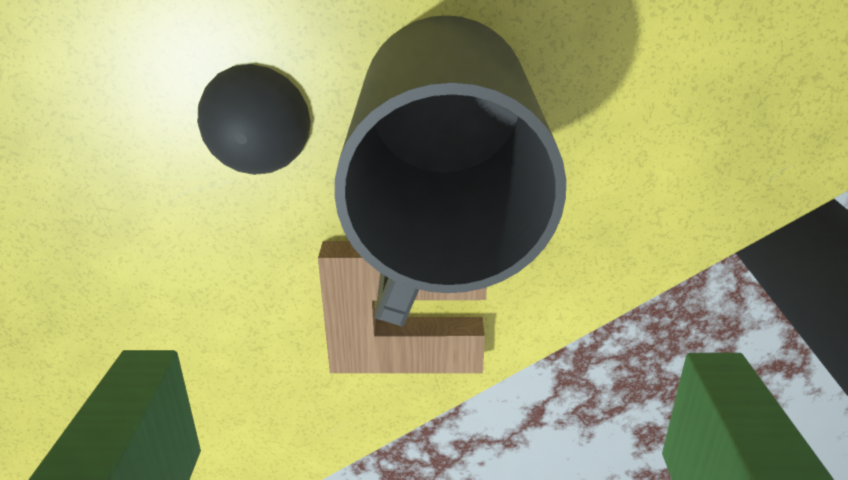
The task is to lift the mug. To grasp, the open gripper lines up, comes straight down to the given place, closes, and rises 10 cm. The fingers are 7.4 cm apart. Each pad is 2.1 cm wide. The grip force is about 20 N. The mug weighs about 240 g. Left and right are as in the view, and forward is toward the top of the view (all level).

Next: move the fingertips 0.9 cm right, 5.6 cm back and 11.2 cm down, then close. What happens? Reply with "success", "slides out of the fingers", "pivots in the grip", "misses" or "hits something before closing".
misses

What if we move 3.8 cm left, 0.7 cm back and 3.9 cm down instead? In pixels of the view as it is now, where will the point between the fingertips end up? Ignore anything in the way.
(248, 296)

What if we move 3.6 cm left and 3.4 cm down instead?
(249, 282)
